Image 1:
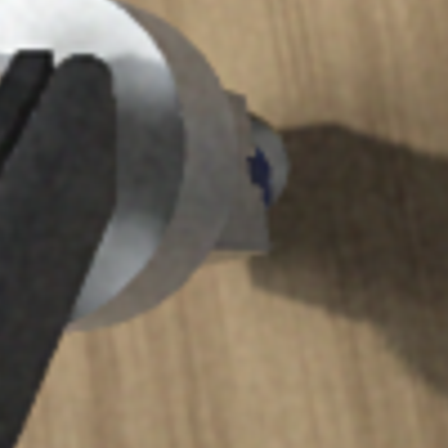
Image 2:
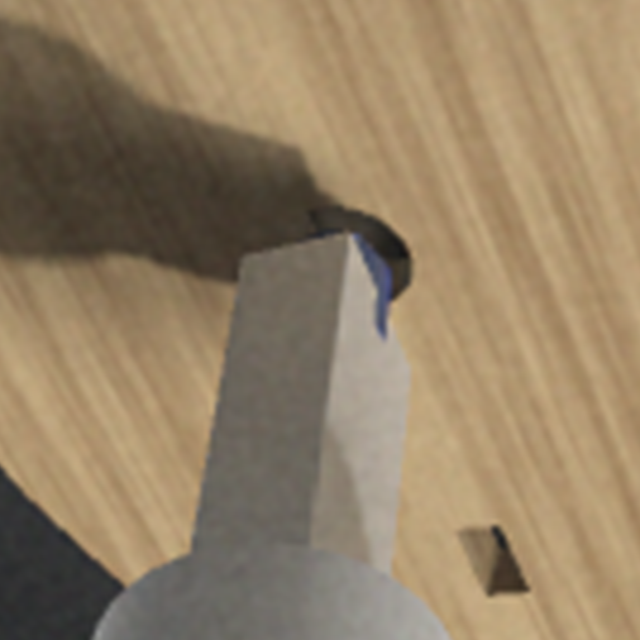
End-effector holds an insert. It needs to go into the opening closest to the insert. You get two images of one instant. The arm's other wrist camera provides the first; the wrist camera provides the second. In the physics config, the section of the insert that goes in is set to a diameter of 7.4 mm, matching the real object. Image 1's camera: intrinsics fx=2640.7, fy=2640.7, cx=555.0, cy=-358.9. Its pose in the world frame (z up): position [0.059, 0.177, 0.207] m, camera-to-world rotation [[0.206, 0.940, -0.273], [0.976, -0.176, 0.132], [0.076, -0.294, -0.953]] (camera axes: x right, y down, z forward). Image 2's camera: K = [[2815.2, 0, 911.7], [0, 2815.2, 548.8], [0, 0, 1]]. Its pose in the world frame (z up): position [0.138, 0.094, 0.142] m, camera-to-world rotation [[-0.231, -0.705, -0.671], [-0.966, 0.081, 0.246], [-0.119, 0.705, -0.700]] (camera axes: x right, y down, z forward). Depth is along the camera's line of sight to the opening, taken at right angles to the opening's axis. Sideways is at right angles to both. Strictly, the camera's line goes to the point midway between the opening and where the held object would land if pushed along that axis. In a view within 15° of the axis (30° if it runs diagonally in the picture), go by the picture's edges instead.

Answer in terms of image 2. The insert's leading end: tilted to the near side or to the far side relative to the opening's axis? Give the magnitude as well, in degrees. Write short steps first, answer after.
Leading end at [335, 266]
30 mm back along its center line: [291, 580]
If it were straight, that would be at [195, 603]
The difference has a component of 48.3 px to the near side
At about 11.51 px/mm, that's 48.3 / 11.51 = 4.2 mm
Its rear end leans asin(4.2 / 30) = 8° that way, so its leading end points to the far side
Answer: far side, 8°

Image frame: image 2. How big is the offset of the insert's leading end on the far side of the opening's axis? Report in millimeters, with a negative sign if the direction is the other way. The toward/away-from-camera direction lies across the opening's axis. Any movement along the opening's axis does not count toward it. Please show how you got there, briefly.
Leading end at [335, 266], opening at [349, 257]
Gap along the axis ≈ 2.9 mm
Pushed straight in, it lands at [346, 238]
Its miss has a component of 16.7 px to the near side
Scale that way ≈ 11.31 px/mm
Offset = 16.7 / 11.31 = 1.5 mm
Answer: -1.5

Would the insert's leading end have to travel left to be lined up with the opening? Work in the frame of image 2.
no

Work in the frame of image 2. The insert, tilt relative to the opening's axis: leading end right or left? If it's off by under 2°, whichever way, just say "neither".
left
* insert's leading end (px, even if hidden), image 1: [228, 184]
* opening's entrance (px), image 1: [231, 166]
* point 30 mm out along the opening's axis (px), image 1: [212, 117]
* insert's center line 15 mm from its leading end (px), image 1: [175, 176]
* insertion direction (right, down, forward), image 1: [-0.08, 0.29, 0.95]
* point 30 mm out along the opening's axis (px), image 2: [214, 586]
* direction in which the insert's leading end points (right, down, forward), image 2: [-0.07, -0.66, 0.75]
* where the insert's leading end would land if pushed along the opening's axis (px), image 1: [229, 188]
